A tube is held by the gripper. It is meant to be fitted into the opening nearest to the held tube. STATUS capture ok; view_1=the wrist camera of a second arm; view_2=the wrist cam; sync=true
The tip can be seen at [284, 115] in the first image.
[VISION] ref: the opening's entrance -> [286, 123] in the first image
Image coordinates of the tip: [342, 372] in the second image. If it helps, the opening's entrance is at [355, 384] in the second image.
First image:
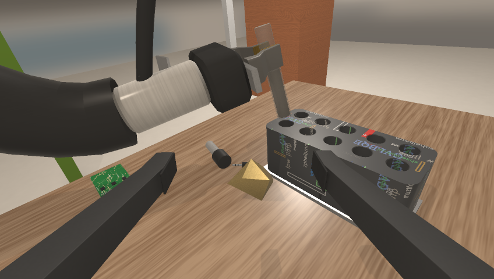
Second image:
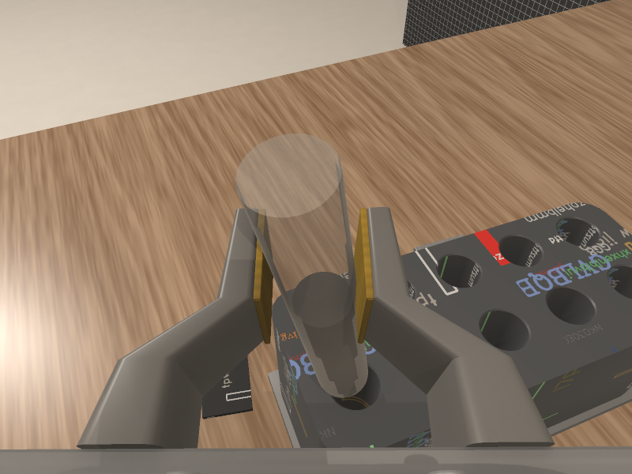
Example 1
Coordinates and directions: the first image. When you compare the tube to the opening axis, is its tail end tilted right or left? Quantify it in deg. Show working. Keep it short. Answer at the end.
Tip at [284, 115]
50 mm back along its center line: [274, 76]
If it were straight, that would be at [284, 75]
The difference has a component of 10.2 px left
At about 0.9 px/mm, that's 10.2 / 0.9 = 11.3 mm
Its tail end leans asin(11.3 / 50) = 13° that way, so its tip points right
So: left, 13°

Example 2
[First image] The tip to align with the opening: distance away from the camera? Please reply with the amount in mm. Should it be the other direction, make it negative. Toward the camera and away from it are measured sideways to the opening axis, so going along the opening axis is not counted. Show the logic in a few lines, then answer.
The first image: tip at [284, 115], opening at [286, 123]
The second image: tip at [342, 372], opening at [355, 384]
Let g be the gap along the axis, d the offset away from the first image's camera, and s the offset to the right in the first image
s ≈ -2.2 mm
In the first image it looks 9.1 mm out along the axis: 0.89 g + 0.46 d = 9.1
In the second image it looks -4.5 mm across the axis (right is positive): -0.94 d + 0.35 s = -4.5
Solving: g = 8.2 mm, d = 4.0 mm
So: -4.0

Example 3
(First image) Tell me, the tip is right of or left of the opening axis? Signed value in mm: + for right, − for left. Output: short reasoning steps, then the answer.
Tip at [284, 115], opening at [286, 123]
Gap along the axis ≈ 8.2 mm
Pushed straight in, it lands at [284, 121]
Its miss has a component of 1.8 px left
Scale that way ≈ 0.82 px/mm
Offset = 1.8 / 0.82 = 2.2 mm
So: -2.2

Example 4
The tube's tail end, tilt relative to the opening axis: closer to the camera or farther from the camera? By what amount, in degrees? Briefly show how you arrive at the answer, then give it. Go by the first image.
If it were straight, the tube would be seen about 64° from end-on
It's seen about 66° from end-on
Its tail end leans 66 - 64 = 2° farther from the camera, so its tip points closer to the camera
So: farther, 2°

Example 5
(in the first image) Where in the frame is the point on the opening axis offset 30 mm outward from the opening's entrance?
[286, 100]

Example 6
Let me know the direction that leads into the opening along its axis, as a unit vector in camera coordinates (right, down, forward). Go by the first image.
[0.07, 0.85, 0.51]

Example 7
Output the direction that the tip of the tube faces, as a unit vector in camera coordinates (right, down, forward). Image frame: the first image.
[0.29, 0.84, 0.45]

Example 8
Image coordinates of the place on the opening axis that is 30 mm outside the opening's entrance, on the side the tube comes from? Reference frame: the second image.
[360, 338]

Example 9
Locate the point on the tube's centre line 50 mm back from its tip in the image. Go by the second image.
[326, 312]

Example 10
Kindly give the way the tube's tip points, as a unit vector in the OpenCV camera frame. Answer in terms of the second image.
[0.14, 0.53, 0.83]

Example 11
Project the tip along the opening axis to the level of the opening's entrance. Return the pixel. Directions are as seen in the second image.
[341, 384]
